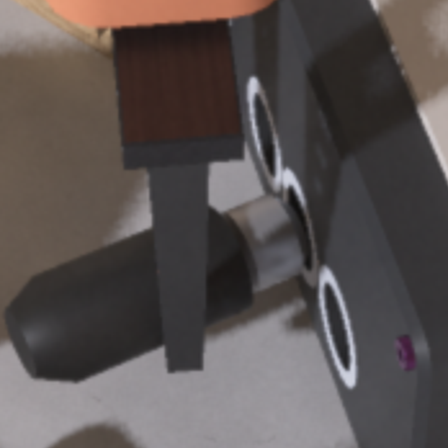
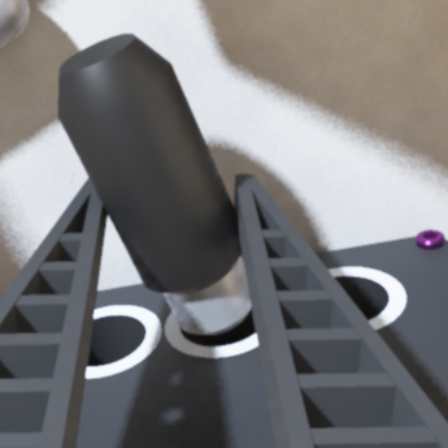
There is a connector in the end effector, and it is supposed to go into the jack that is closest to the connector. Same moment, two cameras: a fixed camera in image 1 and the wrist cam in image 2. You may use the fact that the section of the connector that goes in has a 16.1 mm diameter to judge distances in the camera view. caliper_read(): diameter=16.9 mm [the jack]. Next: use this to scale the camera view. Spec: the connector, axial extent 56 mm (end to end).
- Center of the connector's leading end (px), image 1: x=293, y=229
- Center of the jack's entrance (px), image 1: x=300, y=228
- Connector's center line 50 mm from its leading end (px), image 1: x=49, y=331
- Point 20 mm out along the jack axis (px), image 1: x=196, y=251
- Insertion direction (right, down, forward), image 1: [0.96, -0.22, 0.18]
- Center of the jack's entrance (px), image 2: x=222, y=320
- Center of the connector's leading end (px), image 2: x=221, y=315
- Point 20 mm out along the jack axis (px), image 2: x=204, y=229
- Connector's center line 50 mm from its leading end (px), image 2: x=111, y=84
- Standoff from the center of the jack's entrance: 1.3 mm
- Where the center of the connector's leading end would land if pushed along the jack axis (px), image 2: x=222, y=320
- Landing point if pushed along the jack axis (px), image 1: x=300, y=227
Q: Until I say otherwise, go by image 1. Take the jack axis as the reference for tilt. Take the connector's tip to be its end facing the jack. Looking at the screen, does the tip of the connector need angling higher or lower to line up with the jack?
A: Lower
